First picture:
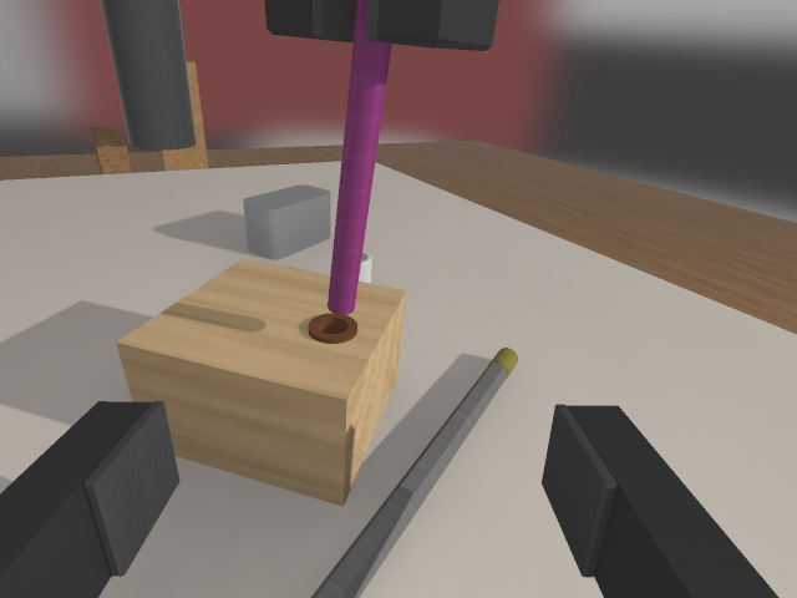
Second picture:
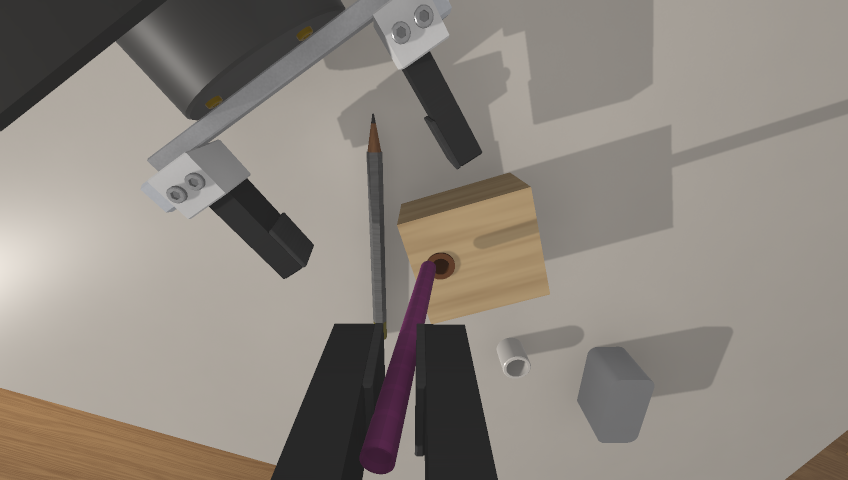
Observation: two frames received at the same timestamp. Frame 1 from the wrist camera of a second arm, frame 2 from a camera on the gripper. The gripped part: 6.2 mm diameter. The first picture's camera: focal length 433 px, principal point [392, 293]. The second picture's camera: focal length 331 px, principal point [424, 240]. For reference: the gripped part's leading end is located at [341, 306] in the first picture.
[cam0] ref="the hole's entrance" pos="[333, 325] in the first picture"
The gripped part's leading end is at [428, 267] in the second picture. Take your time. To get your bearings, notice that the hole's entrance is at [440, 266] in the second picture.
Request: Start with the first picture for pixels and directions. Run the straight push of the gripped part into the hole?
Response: No. Swing the gripped part's tail end 4° left and 6° away from the camera, pivoting on its tip. Shift the gripped part 1.8 mm left and 6.6 mm away from the camera. Then slide it straight in.
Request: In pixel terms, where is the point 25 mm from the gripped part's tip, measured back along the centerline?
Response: [353, 205]
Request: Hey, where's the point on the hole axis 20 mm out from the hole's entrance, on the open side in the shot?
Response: [333, 252]
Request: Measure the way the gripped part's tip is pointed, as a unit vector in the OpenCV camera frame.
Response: [-0.16, 0.82, 0.56]
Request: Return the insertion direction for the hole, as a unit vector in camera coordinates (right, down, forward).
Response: [-0.07, 0.88, 0.47]
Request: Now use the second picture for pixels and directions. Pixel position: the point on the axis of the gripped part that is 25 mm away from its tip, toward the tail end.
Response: [420, 298]
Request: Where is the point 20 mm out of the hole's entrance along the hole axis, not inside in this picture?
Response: [443, 290]
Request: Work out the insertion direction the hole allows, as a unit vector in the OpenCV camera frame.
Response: [-0.01, -0.36, 0.93]
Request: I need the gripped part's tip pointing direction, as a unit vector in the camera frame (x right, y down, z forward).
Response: [0.12, -0.32, 0.94]
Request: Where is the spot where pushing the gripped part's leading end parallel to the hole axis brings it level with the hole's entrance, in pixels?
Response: [427, 258]
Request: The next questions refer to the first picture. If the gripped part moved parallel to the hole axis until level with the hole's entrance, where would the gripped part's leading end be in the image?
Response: [340, 340]
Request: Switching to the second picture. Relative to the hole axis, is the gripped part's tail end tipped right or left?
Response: Left
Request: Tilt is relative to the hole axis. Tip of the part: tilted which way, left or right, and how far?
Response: 7° to the right
